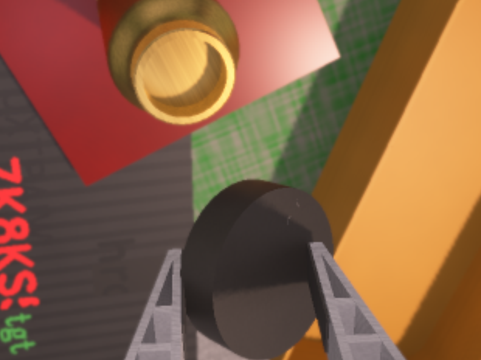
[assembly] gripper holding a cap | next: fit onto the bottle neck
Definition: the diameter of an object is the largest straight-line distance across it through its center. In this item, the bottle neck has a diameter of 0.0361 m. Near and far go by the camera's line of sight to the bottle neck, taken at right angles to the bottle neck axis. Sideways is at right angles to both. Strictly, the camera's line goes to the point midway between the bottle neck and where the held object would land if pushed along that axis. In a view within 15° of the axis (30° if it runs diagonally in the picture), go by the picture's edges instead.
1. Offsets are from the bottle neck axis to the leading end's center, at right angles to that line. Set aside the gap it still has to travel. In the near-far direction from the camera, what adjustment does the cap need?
Move it nearer the camera.
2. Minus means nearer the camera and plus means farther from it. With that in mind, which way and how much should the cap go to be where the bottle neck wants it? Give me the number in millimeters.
-18.6 mm
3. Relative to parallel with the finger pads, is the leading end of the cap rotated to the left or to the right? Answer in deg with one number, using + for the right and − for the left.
-40
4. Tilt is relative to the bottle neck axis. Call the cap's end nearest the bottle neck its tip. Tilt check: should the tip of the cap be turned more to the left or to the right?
right
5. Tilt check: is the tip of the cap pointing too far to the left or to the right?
left
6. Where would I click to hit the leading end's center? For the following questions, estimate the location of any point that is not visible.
(243, 260)
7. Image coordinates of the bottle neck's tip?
(185, 78)
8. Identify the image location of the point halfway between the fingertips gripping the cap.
(245, 261)
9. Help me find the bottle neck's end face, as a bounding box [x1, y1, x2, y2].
[135, 30, 234, 123]
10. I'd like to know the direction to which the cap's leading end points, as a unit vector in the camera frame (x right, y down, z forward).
[-0.62, -0.07, 0.78]
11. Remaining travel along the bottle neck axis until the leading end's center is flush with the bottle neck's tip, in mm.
77.2 mm
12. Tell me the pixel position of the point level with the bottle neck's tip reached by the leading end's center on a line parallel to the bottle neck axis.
(189, 128)
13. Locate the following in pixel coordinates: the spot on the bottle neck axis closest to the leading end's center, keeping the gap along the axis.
(239, 193)
